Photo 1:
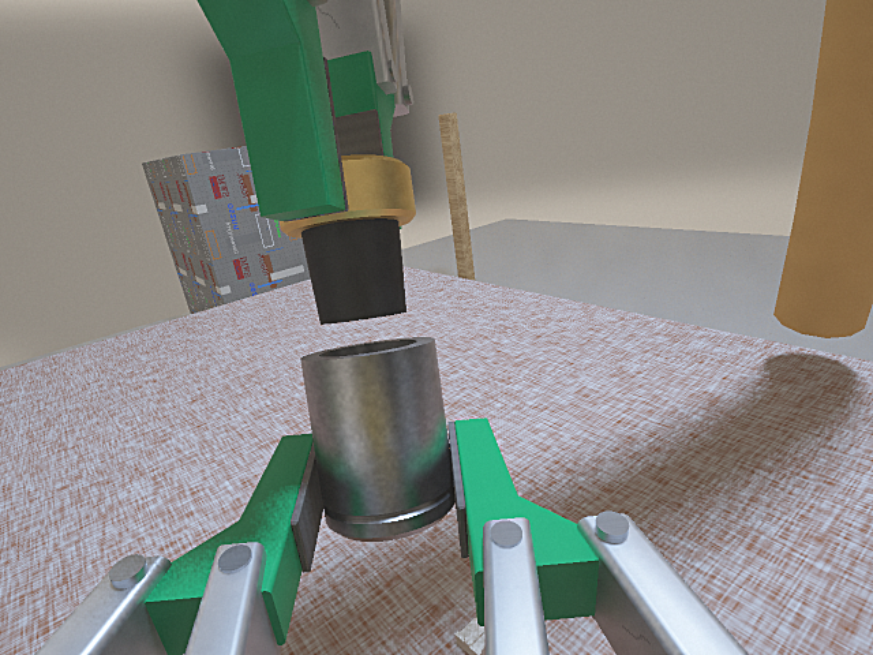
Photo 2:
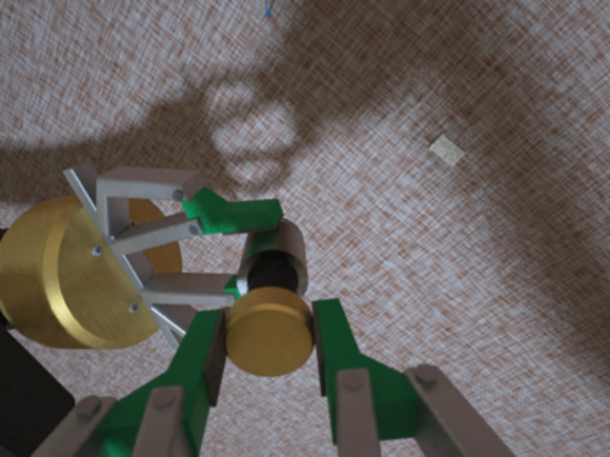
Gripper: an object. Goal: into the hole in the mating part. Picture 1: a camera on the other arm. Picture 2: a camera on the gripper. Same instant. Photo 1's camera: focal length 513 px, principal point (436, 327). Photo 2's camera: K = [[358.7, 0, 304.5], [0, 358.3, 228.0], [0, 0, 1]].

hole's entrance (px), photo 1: (368, 347)
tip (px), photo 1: (364, 317)
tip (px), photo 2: (272, 290)
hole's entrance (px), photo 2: (272, 281)
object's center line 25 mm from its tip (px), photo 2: (269, 339)
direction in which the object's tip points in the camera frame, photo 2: [-0.05, -0.39, 0.92]
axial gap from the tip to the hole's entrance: 6 mm
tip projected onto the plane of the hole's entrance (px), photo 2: (273, 281)
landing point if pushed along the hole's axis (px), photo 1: (368, 347)

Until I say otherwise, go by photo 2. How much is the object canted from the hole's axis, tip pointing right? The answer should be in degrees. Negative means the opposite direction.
0
